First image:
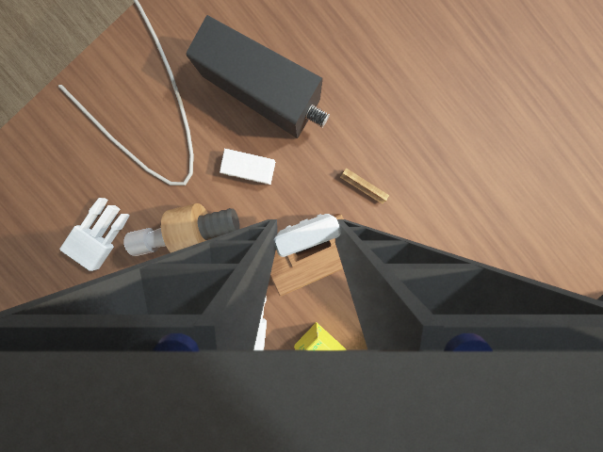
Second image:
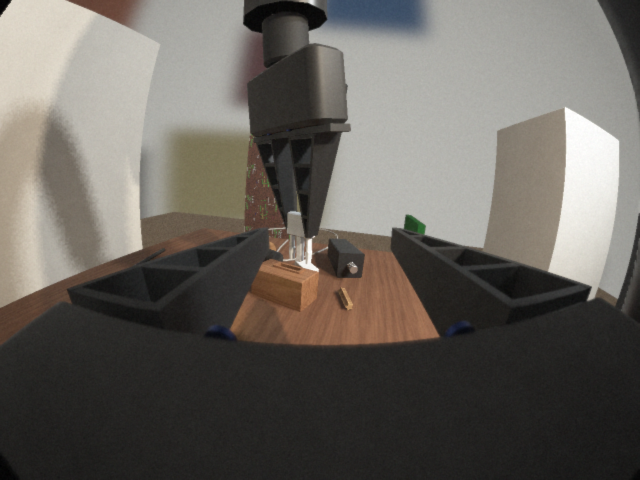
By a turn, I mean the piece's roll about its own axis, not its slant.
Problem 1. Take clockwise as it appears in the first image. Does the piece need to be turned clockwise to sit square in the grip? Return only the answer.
Yes
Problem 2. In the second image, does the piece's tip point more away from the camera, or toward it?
Away
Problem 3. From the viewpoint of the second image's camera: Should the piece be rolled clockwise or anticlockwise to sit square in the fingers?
Clockwise
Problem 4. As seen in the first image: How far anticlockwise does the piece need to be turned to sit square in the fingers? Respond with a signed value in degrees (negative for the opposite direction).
-20
